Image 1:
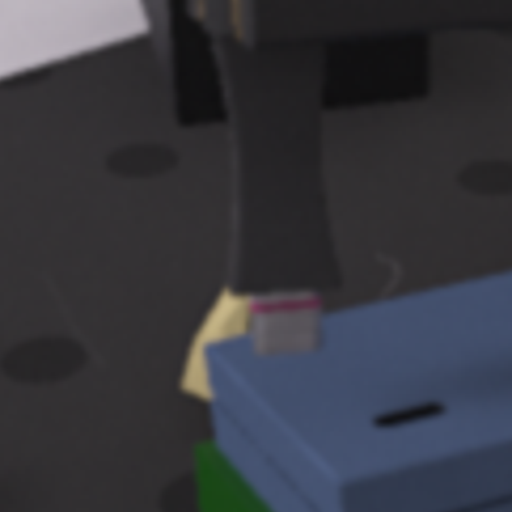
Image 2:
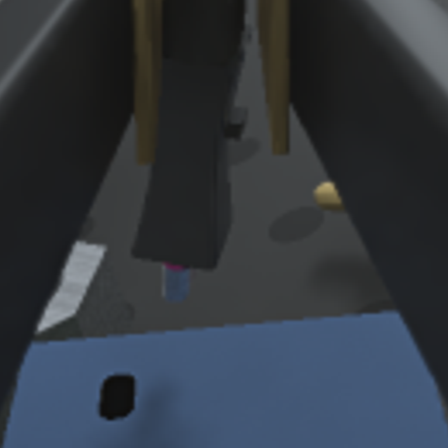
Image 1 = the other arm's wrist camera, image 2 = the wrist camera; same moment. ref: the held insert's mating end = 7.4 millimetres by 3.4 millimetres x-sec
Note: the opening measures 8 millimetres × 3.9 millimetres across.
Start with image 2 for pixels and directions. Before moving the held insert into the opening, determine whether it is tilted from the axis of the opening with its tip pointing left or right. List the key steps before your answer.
Tip at (178,283)
30 mm back along its center line: (198,73)
If it were straight, that would be at (172,63)
The difference has a component of 24.9 px right
At about 8.02 px/mm, that's 24.9 / 8.02 = 3.1 mm
Its back end leans asin(3.1 / 30) = 6° that way, so its tip points left
Answer: Left
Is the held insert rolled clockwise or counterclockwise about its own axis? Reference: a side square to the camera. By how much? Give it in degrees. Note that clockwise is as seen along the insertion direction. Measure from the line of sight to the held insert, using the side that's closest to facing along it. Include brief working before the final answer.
Across its tip, its midline runs from (166,281) to (191,285)
Square to the camera, that would run from (165,283) to (192,284)
So it's rolled about 11° clockwise
Answer: Clockwise, 11 deg
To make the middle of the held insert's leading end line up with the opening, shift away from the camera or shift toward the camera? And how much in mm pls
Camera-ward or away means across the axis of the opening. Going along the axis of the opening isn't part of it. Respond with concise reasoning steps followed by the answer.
Image 2: tip at (178,283), opening at (117,396)
Image 1: tip at (288,350), opening at (409,415)
Let g be the gap along the axis, d the offset away from image 2's camera, and s the offset to the right in image 2
s ≈ 8.1 mm
In image 2 it looks 11.8 mm out along the axis: 0.81 g + 0.58 d - 0.02 s = 11.8
In image 1 it looks -11.9 mm across the axis (right is positive): -0.93 d - 0.37 s = -11.9
Solving: g = 7.9 mm, d = 9.6 mm
Answer: Toward, 9.6 mm
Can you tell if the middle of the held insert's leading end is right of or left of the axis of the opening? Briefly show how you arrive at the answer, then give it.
Tip at (178,283), opening at (117,396)
Gap along the axis ≈ 7.7 mm
Pushed straight in, it lands at (180,338)
Its miss has a component of 65.1 px right
Scale that way ≈ 8.08 px/mm
Offset = 65.1 / 8.08 = 8.1 mm
Answer: Right
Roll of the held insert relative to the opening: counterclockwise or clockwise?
Clockwise
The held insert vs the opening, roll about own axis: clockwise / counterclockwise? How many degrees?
Clockwise, 13 deg
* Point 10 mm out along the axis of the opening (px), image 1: (398,327)
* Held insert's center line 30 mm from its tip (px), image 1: (271,72)
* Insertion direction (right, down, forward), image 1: [0.08, 0.96, 0.27]
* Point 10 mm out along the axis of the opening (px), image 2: (114,319)
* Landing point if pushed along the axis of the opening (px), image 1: (298,416)
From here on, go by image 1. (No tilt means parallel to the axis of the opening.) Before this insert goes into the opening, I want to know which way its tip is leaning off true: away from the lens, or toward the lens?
Toward the lens
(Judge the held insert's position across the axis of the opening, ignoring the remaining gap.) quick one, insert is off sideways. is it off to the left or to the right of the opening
to the left
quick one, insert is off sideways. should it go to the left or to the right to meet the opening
to the right
